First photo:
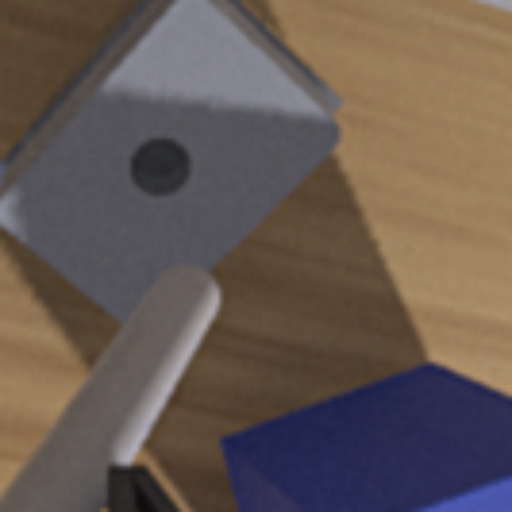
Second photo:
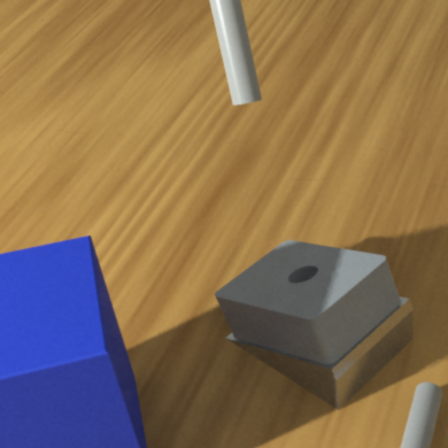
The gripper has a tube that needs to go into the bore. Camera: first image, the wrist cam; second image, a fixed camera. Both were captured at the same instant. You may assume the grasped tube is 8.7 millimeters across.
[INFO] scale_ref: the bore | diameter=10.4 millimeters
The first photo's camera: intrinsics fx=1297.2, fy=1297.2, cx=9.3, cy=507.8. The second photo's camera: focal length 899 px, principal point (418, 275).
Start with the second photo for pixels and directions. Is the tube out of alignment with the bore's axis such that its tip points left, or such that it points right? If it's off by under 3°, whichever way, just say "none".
Left

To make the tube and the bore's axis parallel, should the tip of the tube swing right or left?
Right

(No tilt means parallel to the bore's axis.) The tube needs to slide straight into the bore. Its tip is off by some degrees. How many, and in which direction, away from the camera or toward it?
13 degrees, toward the camera.

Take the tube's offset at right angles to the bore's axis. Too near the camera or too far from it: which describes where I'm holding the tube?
Too near the camera.

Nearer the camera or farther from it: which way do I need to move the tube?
Farther from it.
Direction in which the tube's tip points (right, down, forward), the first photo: [0.32, -0.45, 0.83]
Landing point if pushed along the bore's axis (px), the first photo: (171, 144)
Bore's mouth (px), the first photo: (160, 167)
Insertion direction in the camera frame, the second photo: [0.27, 0.83, 0.48]
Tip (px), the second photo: (247, 102)
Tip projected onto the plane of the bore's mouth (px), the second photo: (314, 273)
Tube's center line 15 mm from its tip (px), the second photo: (236, 50)
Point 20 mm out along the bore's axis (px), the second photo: (282, 222)
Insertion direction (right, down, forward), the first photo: [0.07, -0.56, 0.82]
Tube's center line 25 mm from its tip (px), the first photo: (142, 364)
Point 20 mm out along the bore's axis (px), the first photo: (163, 210)

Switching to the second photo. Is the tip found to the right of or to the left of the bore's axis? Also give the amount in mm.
3.6 mm right

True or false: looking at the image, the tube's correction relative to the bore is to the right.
False
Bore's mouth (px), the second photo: (303, 274)
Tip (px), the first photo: (186, 296)

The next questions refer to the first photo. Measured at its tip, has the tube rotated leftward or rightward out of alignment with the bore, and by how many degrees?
Rightward, 13°

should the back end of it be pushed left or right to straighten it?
right

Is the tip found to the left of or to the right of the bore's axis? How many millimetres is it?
2.1 mm right

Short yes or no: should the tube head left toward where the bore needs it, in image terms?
Yes
